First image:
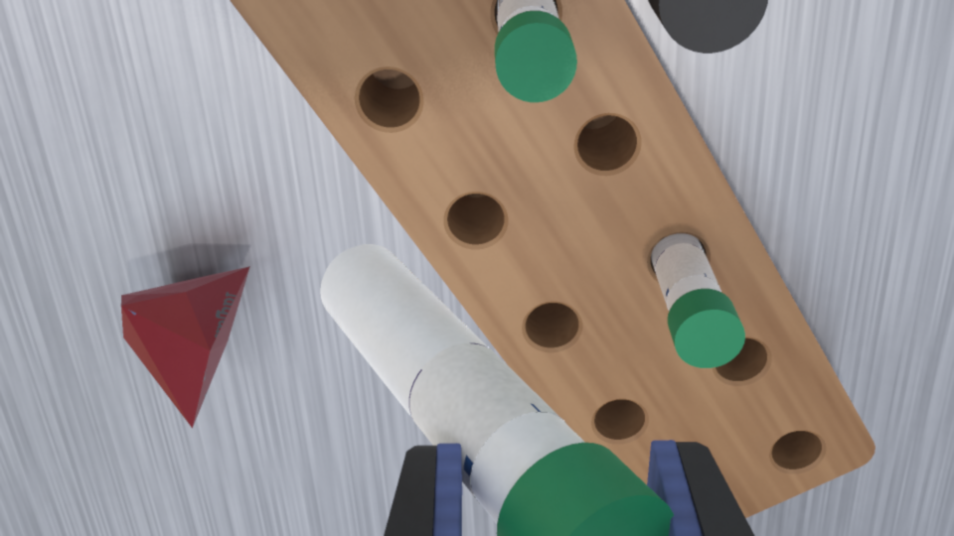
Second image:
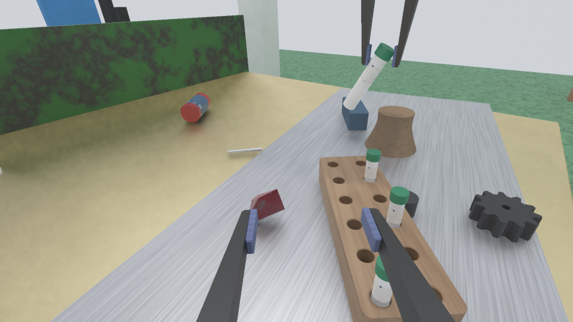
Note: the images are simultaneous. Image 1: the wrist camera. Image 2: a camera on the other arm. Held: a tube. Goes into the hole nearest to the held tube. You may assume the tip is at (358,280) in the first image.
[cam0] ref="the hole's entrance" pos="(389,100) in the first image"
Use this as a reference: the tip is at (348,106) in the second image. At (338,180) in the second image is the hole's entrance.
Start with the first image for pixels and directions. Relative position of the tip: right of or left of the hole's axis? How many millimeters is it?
Right, 1.0 mm
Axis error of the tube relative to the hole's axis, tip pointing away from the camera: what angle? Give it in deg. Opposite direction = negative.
8
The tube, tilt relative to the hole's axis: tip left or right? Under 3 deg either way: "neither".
Left
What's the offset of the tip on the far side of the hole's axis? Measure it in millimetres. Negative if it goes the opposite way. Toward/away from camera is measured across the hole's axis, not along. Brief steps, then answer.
The first image: tip at (358,280), hole at (389,100)
The second image: tip at (348,106), hole at (338,180)
Let g be the gap along the axis, d the offset away from the first image's camera, and s the offset to the right in the first image
s ≈ 1.0 mm
In the first image it looks 23.4 mm out along the axis: 0.34 g + 0.94 d - 0.01 s = 23.4
In the second image it looks 66.1 mm out along the axis: 0.83 g - 0.47 d - 0.29 s = 66.1
Solving: g = 78.1 mm, d = -3.3 mm
So: -3.3
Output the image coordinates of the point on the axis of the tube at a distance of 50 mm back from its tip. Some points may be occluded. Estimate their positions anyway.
(570,515)
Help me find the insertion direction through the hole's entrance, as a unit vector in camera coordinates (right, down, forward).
[-0.01, -0.49, 0.87]
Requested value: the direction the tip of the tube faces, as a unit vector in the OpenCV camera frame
[-0.47, -0.41, 0.78]
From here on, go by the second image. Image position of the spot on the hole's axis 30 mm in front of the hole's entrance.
(341,154)
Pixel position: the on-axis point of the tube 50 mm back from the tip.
(382,55)
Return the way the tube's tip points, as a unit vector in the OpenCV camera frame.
[-0.39, 0.67, 0.63]
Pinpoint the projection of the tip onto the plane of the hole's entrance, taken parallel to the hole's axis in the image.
(341,178)
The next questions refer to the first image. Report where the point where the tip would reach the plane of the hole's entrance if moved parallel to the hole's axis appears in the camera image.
(397,85)
